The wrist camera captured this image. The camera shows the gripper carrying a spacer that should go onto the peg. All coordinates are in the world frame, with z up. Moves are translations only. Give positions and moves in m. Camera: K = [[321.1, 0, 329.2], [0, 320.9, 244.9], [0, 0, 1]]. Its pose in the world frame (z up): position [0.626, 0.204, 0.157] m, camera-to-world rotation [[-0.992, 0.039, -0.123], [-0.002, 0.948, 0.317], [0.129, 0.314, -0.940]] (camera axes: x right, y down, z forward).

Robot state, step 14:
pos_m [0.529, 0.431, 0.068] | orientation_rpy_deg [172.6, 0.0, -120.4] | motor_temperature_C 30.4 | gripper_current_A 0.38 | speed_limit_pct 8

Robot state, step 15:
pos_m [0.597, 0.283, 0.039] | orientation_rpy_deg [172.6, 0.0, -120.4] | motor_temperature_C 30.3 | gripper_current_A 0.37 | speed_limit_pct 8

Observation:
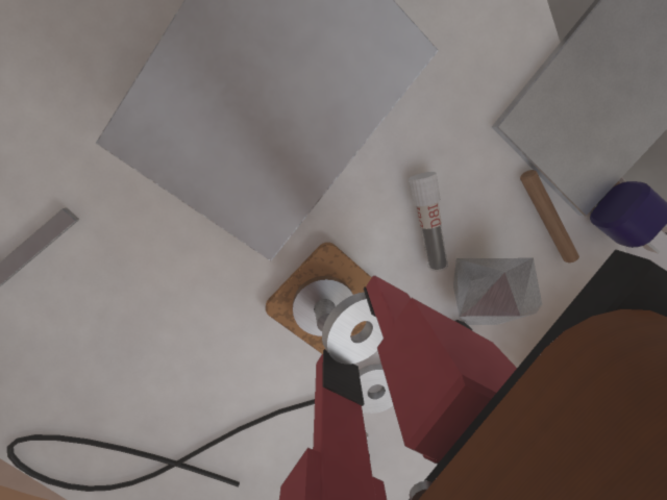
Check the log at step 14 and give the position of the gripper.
[0.529, 0.431, 0.068]

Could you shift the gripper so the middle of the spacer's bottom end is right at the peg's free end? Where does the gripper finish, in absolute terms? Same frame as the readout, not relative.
[0.607, 0.289, 0.026]

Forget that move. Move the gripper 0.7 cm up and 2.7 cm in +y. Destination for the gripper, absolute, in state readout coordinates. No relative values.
[0.597, 0.310, 0.046]
